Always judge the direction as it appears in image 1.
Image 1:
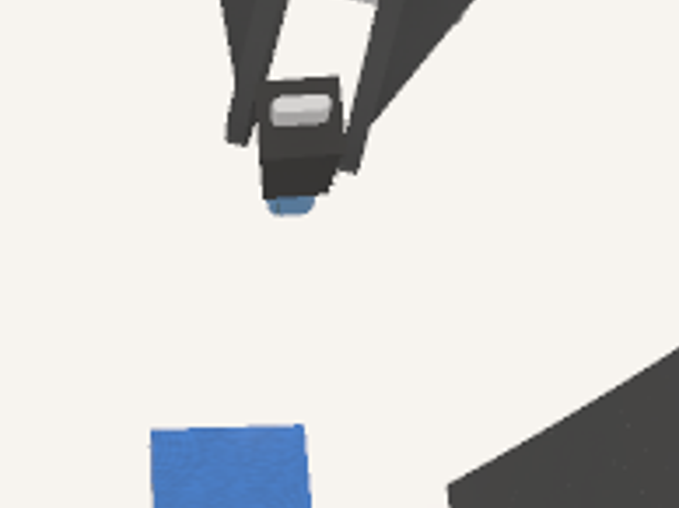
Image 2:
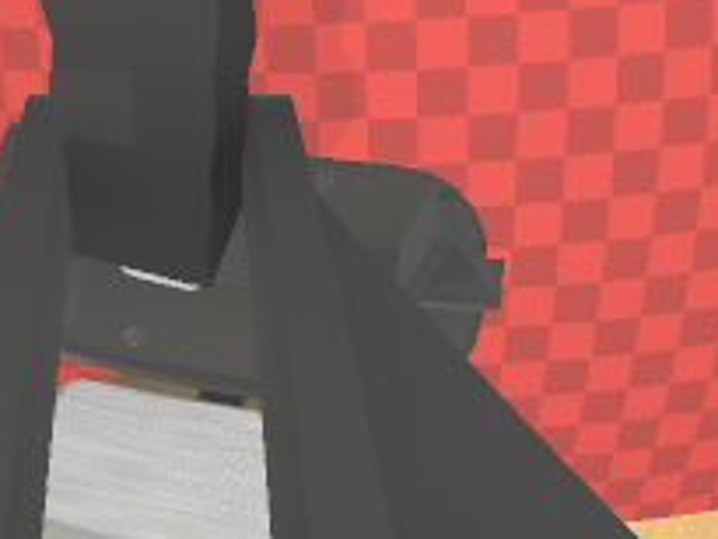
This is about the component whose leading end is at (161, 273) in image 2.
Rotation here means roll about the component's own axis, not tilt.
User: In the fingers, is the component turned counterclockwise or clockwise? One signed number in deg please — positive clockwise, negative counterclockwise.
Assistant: -19
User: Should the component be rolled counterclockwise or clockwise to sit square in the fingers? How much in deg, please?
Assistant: clockwise, 19 degrees
